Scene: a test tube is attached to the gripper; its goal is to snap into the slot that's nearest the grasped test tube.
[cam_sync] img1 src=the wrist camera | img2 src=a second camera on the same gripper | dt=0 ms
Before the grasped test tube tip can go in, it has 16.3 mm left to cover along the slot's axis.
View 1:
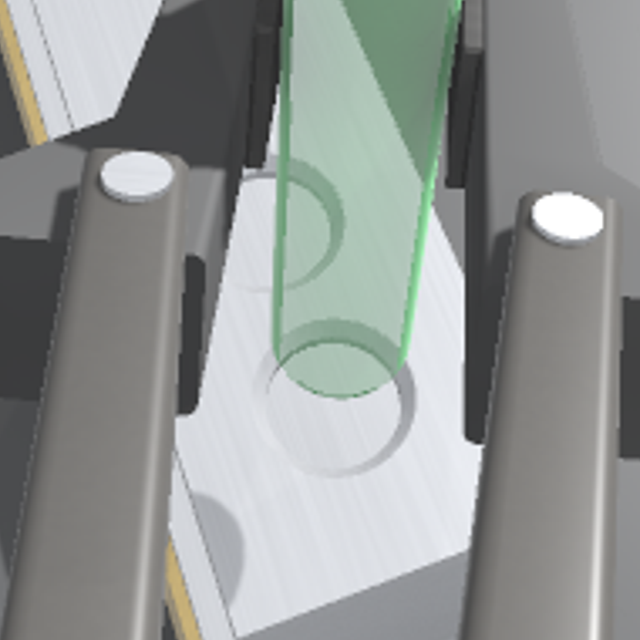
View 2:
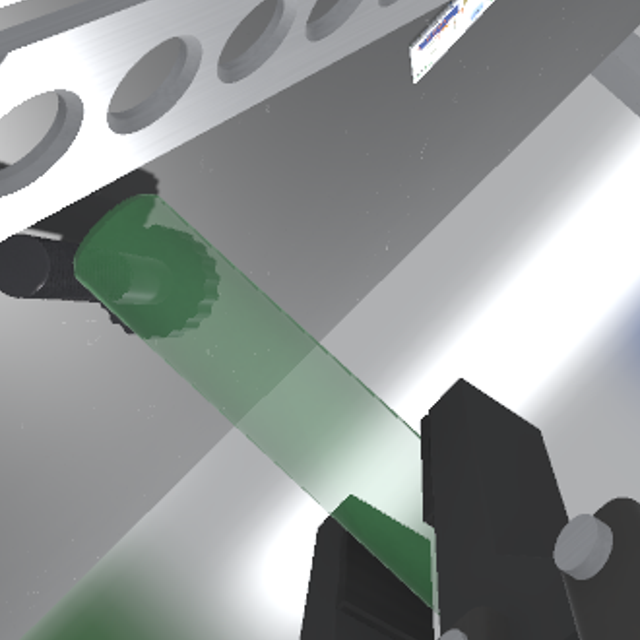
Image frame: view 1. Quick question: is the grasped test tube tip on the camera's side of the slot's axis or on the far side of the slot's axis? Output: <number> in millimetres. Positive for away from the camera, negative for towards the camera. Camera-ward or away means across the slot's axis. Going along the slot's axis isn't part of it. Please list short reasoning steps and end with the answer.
View 1: tip at (340, 336), slot at (334, 396)
View 2: tip at (113, 232), slot at (27, 145)
Let g be the gap along the axis, d the offset away from view 1's camera, and s the offset to the right in view 1
s ≈ 0.0 mm
In view 1 it looks 5.8 mm out along the axis: 0.4 g + 0.92 d = 5.8
In view 2 it looks 14.1 mm out along the axis: 0.89 g + 0.4 d + 0.24 s = 14.1
Solving: g = 16.2 mm, d = -0.7 mm
Final answer: -0.7
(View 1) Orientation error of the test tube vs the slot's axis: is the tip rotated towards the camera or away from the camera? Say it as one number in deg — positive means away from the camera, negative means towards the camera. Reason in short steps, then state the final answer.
Tip at (340, 336)
50 mm back along its center line: (367, 51)
If it were straight, that would be at (367, 67)
The difference has a component of 16.2 px away from the camera
At about 10.13 px/mm, that's 16.2 / 10.13 = 1.6 mm
Its rear end leans asin(1.6 / 50) = 2° that way, so its tip points towards the camera
Final answer: -2
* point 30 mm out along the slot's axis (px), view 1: (347, 266)
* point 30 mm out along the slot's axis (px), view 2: (195, 306)
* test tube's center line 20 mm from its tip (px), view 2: (230, 340)
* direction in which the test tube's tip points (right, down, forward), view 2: [-0.74, -0.67, 0.05]
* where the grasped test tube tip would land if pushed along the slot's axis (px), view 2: (23, 145)
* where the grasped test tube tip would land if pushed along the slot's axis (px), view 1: (333, 403)
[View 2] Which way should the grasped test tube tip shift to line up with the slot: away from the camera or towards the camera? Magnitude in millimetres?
0.7 mm away
